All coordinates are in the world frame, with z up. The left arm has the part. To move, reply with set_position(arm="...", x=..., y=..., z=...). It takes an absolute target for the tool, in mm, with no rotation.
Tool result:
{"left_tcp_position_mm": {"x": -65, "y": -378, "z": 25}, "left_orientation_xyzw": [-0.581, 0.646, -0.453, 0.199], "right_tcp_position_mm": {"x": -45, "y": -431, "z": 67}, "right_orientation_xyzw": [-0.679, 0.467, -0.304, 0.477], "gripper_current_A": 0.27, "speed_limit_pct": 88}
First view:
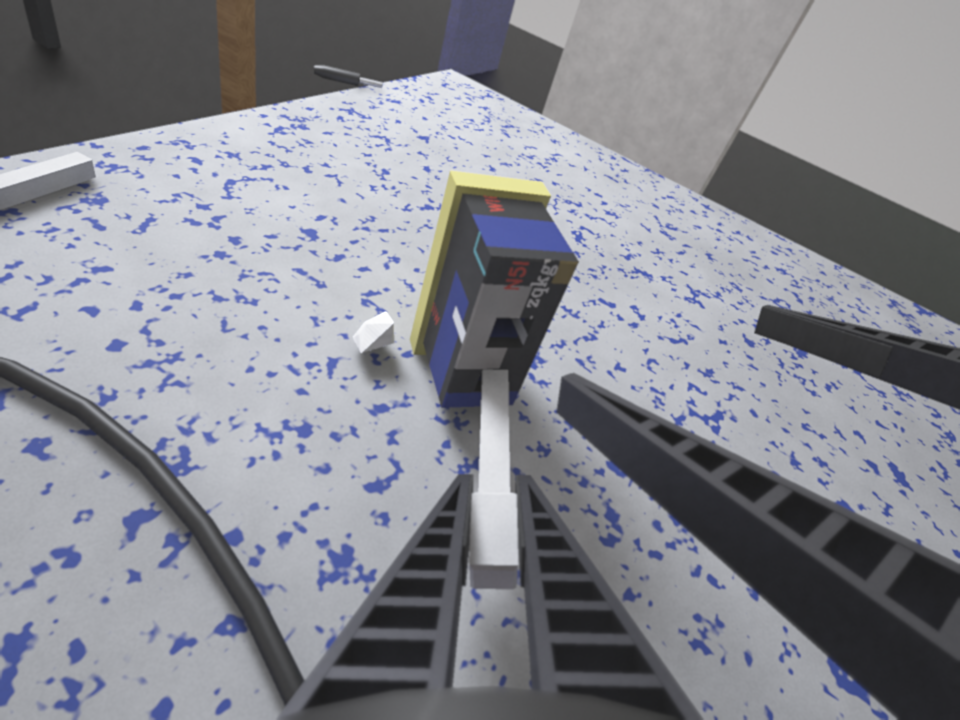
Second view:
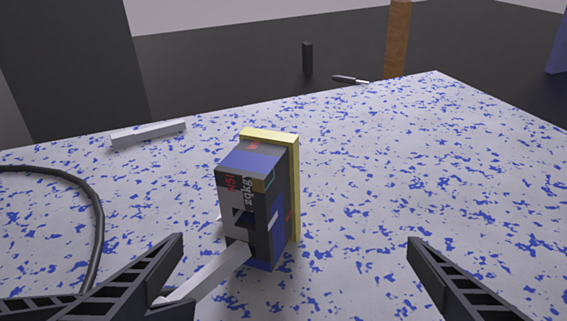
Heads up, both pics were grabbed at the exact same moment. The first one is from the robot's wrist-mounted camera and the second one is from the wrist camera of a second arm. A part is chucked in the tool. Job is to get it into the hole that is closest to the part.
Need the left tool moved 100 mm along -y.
set_position(arm="left", x=-65, y=-478, z=25)
